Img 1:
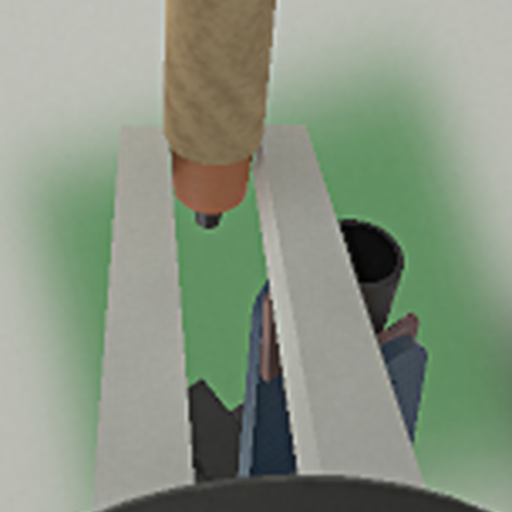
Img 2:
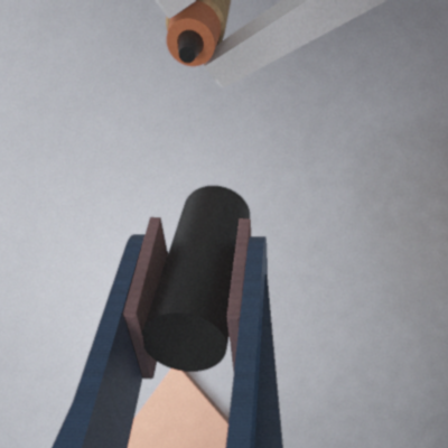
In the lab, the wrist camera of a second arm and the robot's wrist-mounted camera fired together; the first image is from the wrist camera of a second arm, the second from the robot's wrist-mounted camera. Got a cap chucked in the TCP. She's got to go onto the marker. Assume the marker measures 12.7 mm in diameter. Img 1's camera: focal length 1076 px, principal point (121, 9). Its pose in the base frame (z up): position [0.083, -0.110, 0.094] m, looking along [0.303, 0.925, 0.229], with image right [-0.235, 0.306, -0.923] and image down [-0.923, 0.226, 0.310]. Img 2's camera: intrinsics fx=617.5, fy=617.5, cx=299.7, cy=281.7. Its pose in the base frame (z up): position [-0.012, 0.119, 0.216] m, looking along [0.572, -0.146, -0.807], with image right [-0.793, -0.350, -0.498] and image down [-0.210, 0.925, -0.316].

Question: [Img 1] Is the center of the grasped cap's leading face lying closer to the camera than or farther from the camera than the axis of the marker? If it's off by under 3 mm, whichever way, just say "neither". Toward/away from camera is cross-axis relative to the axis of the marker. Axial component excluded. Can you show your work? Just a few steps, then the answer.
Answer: Img 1: leading end at (359, 252), marker at (207, 220)
Img 2: leading end at (217, 213), marker at (186, 55)
Let g be the gap along the axis, d the offset away from img 1's camera, and s the offset to the right in img 1
s ≈ 25.5 mm
In img 1 it looks 3.7 mm out along the axis: 0.69 g - 0.72 d + 0.08 s = 3.7
In img 2 it looks 31.4 mm out along the axis: 0.39 g + 0.85 d + 0.35 s = 31.4
Solving: g = 20.3 mm, d = 17.1 mm
Answer: farther
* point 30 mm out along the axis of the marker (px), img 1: (200, 341)
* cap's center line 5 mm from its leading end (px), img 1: (354, 270)
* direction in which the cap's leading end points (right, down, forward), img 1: [0.04, -0.79, -0.61]
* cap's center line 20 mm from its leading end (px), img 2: (203, 266)
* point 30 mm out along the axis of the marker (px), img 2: (168, 116)
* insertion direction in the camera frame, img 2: [-0.02, -0.67, 0.74]
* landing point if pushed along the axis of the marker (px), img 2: (223, 168)
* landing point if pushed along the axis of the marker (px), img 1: (374, 169)
